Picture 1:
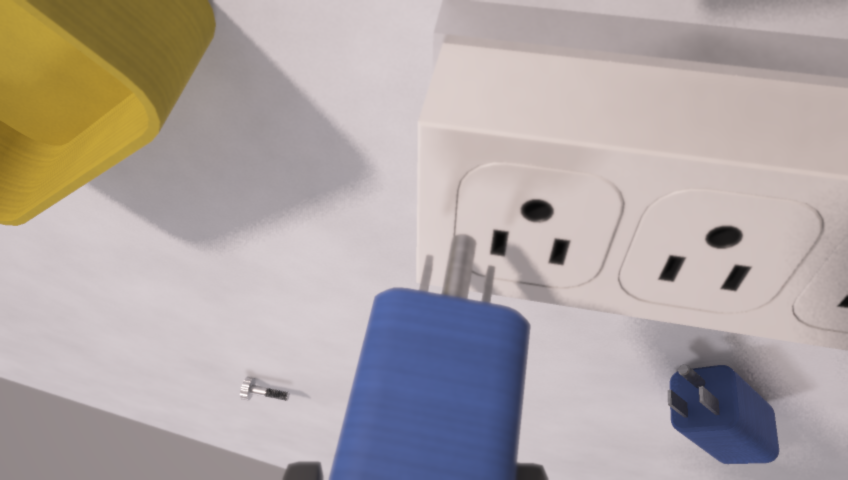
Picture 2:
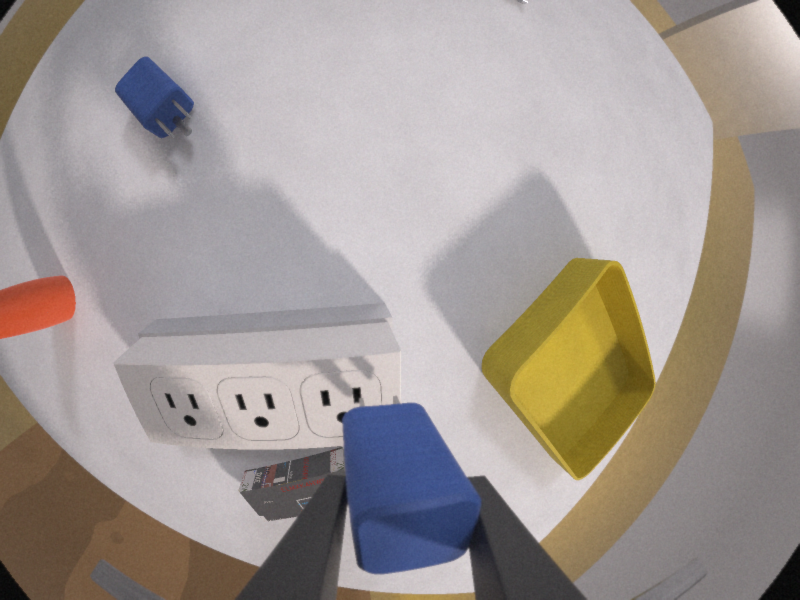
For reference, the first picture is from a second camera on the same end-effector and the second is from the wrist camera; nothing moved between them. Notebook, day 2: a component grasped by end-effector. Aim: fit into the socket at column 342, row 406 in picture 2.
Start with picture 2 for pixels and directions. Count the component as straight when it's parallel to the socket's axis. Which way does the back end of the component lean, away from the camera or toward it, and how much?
Toward the camera, 11 degrees.
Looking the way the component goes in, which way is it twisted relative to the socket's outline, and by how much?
Clockwise, 3°
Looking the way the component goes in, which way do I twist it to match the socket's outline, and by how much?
Counterclockwise, 3°
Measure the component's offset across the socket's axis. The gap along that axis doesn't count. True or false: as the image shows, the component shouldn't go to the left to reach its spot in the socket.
False
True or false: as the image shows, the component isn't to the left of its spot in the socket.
True
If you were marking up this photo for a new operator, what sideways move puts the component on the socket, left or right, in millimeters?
Left, 13 mm
